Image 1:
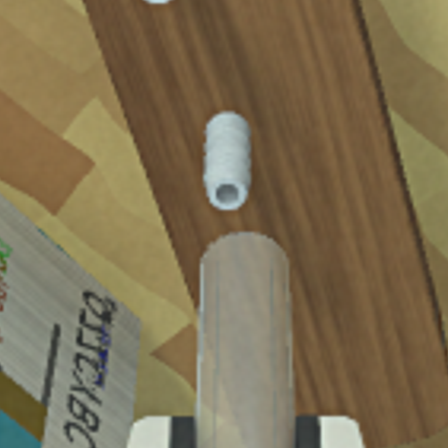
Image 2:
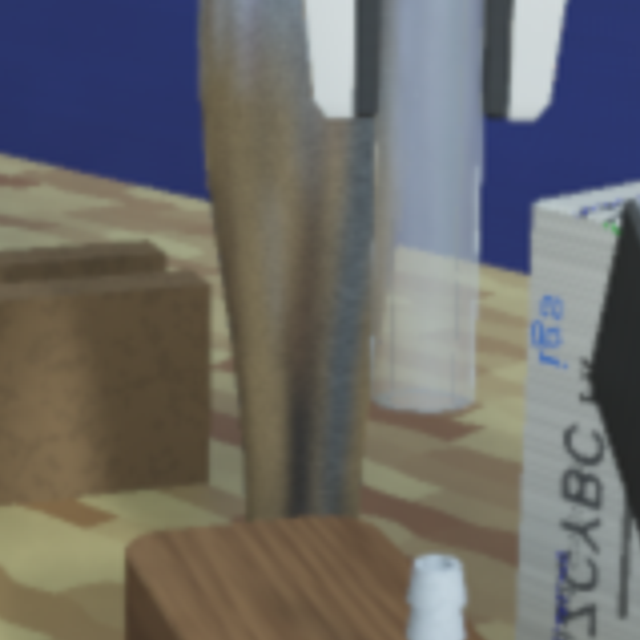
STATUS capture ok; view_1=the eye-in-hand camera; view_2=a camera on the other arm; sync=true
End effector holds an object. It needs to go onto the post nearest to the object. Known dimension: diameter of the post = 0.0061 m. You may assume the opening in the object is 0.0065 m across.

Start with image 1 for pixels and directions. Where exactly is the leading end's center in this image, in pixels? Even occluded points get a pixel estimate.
(244, 266)
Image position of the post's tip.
(227, 194)
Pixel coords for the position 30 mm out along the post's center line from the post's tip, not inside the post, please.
(225, 331)
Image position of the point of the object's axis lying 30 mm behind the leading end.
(245, 439)
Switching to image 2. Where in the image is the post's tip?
(437, 564)
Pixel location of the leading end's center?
(421, 400)
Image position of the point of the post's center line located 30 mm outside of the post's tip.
(446, 279)
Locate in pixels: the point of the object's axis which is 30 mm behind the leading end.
(429, 102)
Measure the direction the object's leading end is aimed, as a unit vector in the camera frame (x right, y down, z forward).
[-0.01, 0.98, 0.19]
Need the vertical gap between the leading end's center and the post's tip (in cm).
1.76 cm
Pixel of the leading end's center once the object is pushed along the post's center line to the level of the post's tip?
(416, 565)
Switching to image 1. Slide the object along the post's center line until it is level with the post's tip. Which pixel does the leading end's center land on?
(244, 190)
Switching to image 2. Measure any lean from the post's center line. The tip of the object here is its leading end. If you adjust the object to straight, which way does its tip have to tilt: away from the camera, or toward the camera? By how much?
Away from the camera, 3 degrees
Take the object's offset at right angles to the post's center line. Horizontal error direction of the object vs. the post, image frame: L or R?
L
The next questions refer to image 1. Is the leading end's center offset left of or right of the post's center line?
Right
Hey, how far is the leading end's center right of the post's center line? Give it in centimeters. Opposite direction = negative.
0.22
